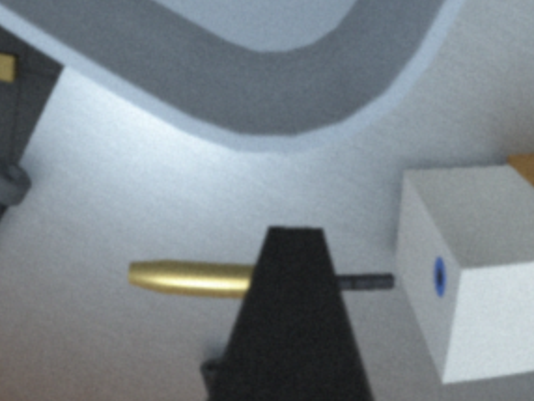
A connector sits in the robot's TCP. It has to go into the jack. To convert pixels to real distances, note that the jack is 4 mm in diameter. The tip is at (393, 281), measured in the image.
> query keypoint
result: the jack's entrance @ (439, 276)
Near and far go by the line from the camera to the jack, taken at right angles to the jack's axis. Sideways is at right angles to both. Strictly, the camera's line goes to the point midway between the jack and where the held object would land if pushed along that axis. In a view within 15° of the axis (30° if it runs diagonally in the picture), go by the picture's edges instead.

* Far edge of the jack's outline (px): (437, 277)
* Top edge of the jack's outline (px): (439, 267)
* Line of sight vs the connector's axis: 78 deg
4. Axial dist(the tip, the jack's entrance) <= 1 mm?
No
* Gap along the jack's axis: 9.9 mm
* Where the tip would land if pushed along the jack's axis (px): (442, 278)
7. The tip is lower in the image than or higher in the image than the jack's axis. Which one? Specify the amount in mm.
0.3 mm lower
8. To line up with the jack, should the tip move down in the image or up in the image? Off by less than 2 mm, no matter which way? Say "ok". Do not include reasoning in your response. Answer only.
ok
